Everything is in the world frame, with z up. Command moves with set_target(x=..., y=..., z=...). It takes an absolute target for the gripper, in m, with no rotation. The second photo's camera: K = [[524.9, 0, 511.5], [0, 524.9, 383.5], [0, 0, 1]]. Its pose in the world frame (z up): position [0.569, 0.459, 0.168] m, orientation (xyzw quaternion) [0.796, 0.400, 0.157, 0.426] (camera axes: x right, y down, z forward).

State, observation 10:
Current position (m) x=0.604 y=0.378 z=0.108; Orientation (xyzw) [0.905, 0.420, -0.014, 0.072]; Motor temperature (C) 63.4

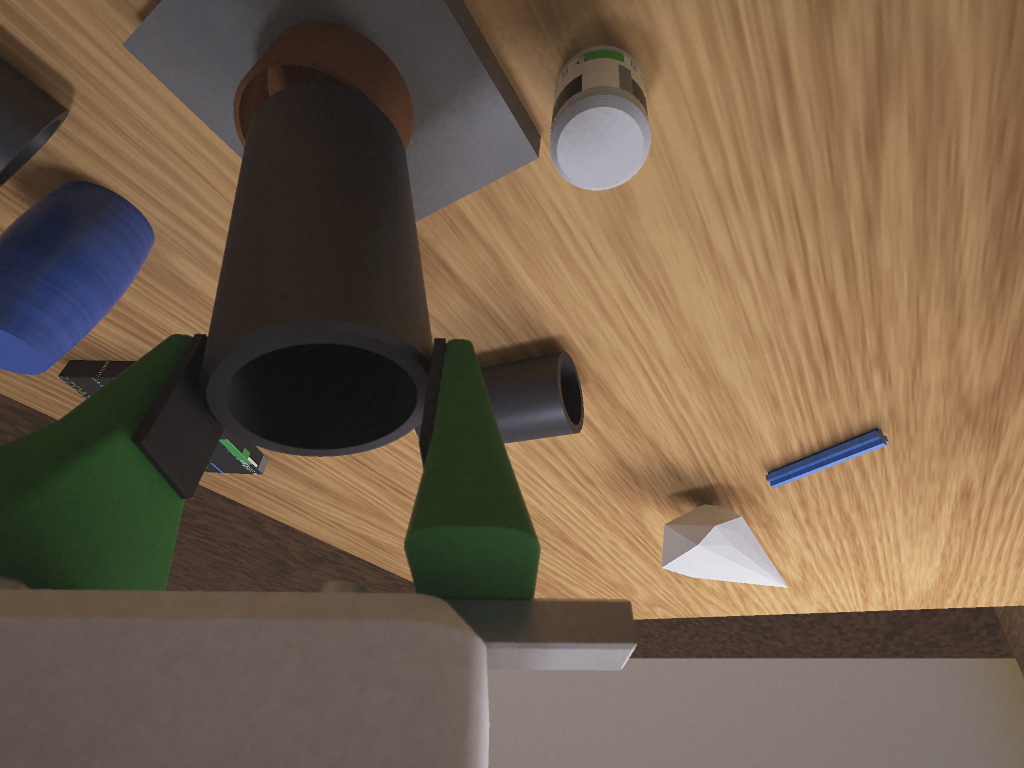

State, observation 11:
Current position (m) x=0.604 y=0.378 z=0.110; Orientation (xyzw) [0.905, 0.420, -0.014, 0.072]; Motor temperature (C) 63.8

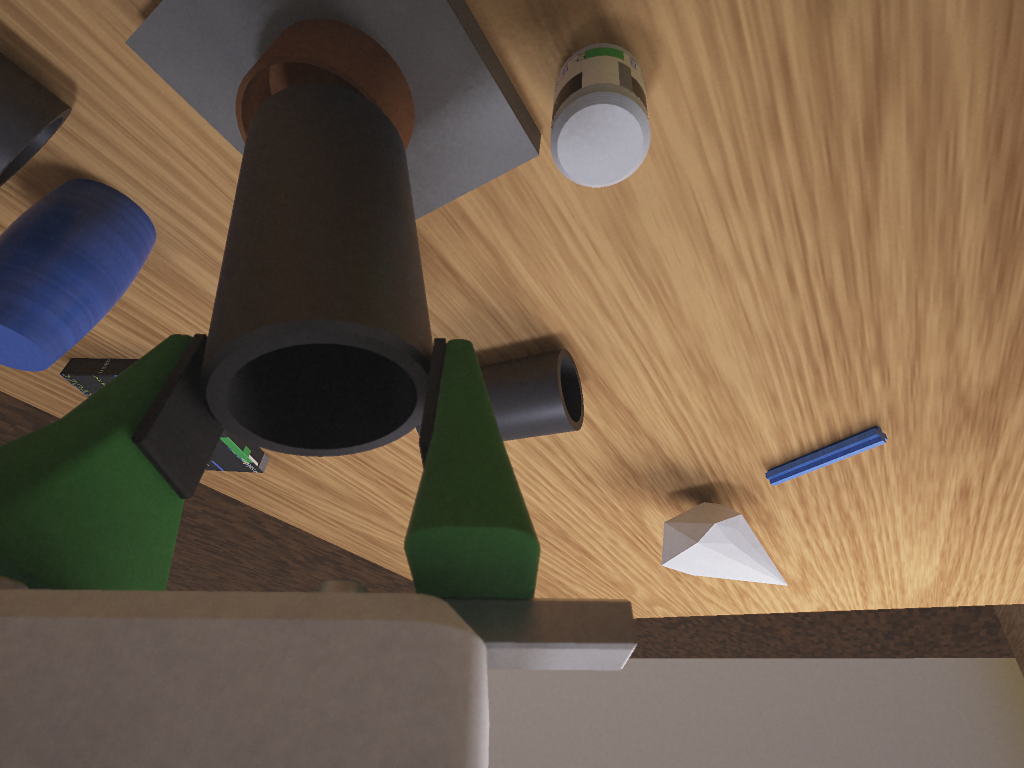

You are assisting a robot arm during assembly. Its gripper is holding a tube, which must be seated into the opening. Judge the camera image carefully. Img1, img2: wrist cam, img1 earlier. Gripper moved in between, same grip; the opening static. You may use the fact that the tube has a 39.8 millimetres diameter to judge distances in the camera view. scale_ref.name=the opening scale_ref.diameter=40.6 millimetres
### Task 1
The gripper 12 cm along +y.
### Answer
set_target(x=0.604, y=0.498, z=0.110)
